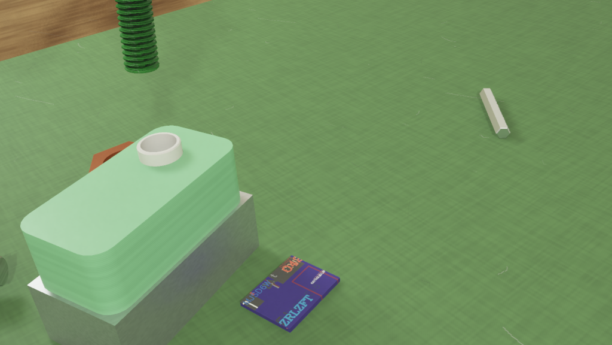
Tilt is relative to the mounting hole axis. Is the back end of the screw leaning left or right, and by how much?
Right, 5°

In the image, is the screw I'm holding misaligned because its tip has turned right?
No

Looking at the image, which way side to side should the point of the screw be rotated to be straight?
Right

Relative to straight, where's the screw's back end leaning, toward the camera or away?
It's leaning away from the camera.
